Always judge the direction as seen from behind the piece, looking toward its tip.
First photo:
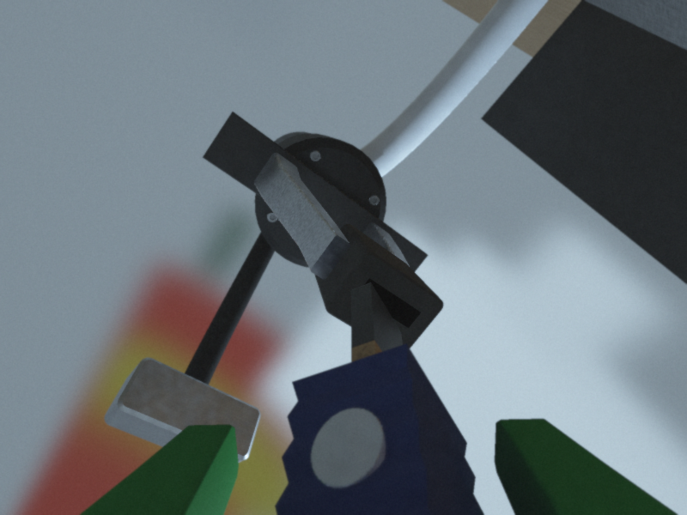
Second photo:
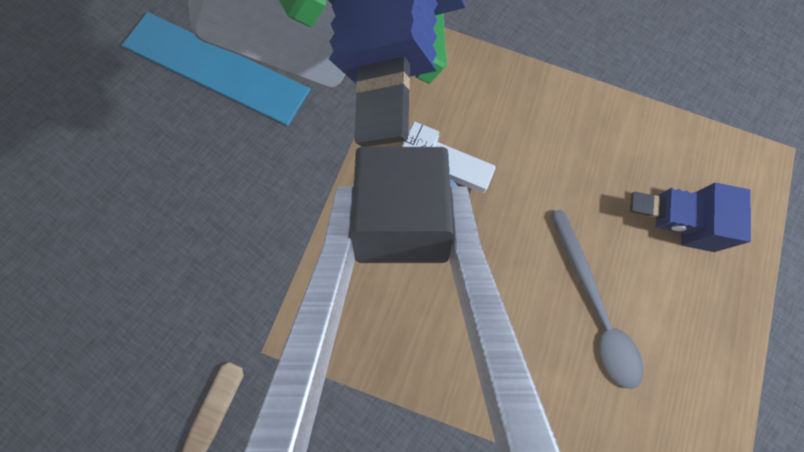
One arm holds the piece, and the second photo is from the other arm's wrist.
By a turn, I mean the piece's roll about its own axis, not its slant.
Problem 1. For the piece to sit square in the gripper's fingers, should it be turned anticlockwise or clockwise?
clockwise
